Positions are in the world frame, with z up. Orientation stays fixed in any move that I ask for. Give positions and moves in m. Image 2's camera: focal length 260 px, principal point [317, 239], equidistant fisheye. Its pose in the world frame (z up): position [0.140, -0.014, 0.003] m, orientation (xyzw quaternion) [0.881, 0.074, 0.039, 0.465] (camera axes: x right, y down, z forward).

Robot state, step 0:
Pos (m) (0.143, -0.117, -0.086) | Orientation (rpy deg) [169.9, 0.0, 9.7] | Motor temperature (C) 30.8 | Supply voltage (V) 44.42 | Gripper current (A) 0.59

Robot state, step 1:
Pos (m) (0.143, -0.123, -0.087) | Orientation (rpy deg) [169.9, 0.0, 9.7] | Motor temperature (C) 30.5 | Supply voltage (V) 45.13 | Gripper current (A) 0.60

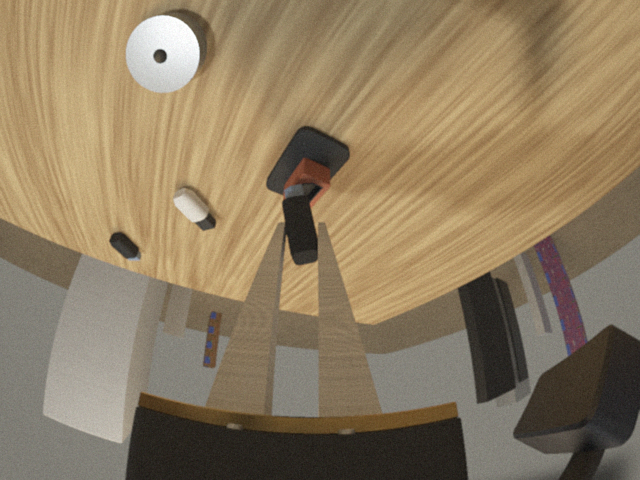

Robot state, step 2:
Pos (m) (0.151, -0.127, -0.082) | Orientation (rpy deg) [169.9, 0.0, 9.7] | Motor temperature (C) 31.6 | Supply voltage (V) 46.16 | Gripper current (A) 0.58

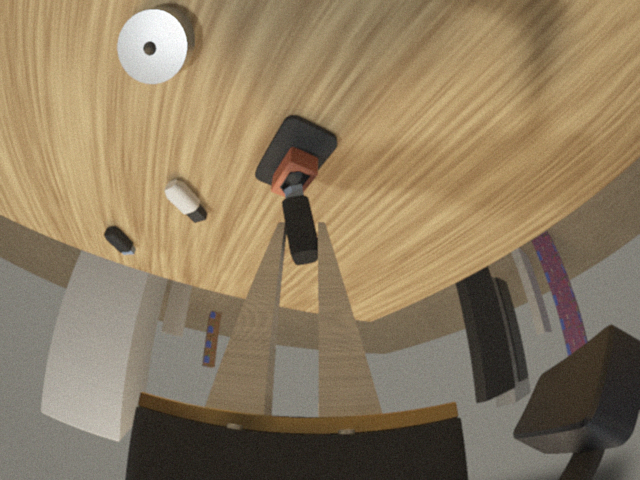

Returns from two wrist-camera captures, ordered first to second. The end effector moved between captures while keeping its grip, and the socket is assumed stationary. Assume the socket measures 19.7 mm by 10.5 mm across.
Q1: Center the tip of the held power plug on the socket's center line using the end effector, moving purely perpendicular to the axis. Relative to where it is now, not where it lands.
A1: (-0.001, 0.001, 0.000)
